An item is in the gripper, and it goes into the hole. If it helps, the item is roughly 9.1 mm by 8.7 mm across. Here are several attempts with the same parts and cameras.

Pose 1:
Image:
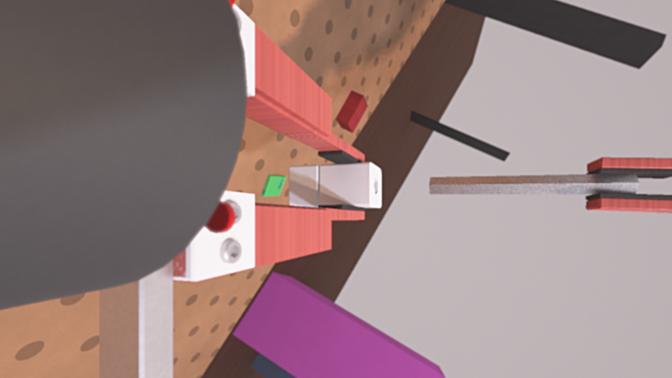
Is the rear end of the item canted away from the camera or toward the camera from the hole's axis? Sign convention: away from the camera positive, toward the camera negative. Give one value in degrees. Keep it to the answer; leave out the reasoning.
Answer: -5.3
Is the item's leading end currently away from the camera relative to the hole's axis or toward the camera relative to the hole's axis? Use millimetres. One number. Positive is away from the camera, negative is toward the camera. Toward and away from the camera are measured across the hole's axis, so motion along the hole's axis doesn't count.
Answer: 4.7
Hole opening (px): (376, 186)
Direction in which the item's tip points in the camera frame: [-0.95, -0.03, 0.31]

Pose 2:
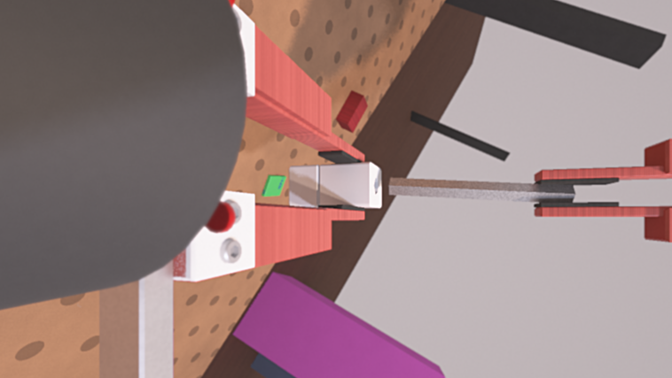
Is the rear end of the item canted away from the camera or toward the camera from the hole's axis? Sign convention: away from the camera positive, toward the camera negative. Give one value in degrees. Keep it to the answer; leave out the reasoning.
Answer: 2.4
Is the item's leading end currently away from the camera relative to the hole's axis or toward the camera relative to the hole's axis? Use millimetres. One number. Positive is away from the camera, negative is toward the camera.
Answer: 2.0
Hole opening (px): (376, 186)
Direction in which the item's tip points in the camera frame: [-0.98, -0.07, 0.18]

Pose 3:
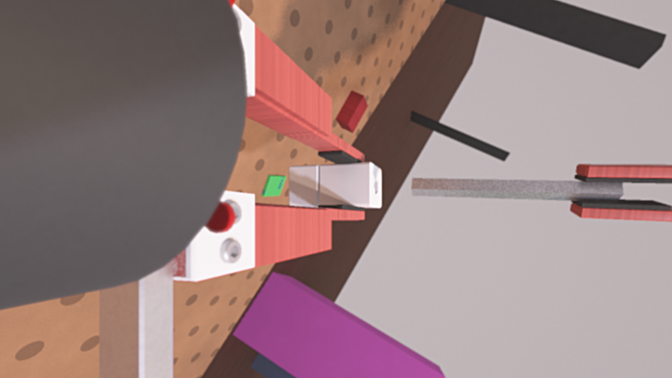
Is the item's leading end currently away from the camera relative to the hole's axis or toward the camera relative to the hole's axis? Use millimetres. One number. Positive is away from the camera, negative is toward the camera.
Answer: -6.9
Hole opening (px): (376, 186)
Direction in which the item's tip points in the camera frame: [-0.97, -0.05, 0.22]

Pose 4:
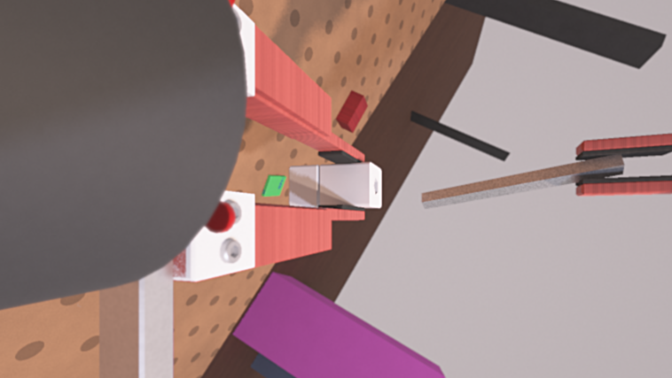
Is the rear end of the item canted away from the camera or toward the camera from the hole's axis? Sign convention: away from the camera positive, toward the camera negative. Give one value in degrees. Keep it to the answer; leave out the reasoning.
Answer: -11.3
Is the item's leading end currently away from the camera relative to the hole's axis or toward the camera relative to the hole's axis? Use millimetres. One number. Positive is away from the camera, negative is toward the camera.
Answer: 10.7
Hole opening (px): (376, 186)
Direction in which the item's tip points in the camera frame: [-0.89, 0.15, 0.42]

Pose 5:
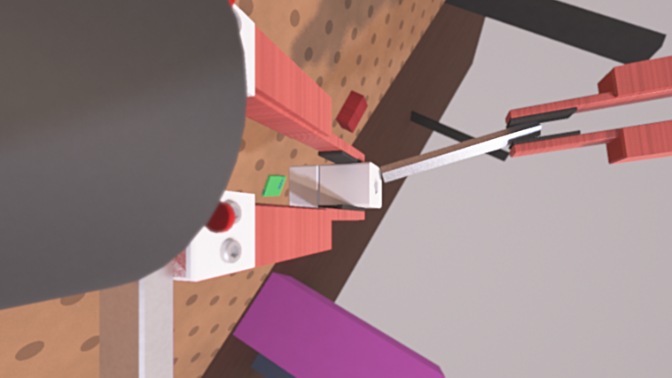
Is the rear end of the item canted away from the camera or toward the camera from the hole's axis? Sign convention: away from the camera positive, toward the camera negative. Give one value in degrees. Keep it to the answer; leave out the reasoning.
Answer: 13.3
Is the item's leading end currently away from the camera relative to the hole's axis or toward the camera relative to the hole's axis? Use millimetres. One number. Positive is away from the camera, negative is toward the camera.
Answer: 8.8
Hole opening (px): (376, 186)
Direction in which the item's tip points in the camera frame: [-0.96, 0.28, 0.03]

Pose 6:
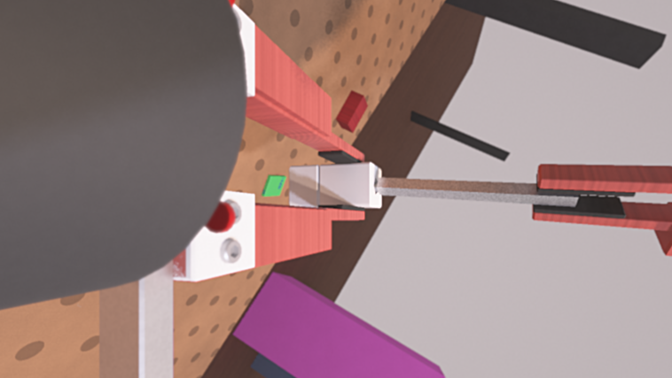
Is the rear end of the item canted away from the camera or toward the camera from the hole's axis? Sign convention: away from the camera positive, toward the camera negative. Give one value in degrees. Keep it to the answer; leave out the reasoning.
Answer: -9.1
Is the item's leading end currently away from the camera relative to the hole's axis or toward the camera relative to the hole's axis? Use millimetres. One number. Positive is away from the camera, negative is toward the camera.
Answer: -1.8
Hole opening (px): (376, 186)
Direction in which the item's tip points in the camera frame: [-0.93, -0.09, 0.37]

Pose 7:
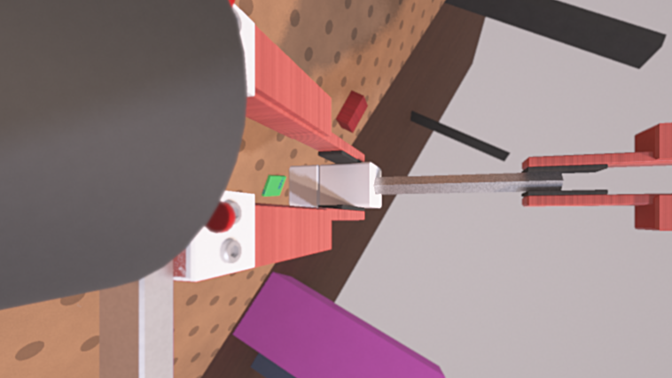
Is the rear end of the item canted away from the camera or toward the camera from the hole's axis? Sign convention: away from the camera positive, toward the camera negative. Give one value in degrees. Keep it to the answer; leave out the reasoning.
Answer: 0.0
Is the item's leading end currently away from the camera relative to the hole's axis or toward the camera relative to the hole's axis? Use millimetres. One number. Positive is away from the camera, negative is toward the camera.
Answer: 0.0
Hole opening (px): (376, 186)
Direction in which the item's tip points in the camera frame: [-0.97, 0.00, 0.23]

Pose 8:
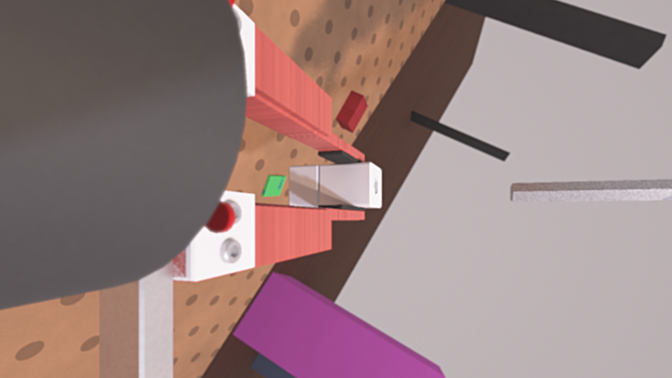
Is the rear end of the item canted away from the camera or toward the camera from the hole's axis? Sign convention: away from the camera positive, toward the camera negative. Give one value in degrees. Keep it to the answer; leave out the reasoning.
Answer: 0.0
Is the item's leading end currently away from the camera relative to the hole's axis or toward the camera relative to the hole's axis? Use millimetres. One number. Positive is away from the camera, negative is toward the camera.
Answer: 1.2
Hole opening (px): (376, 186)
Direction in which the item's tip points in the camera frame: [-0.97, 0.00, 0.23]
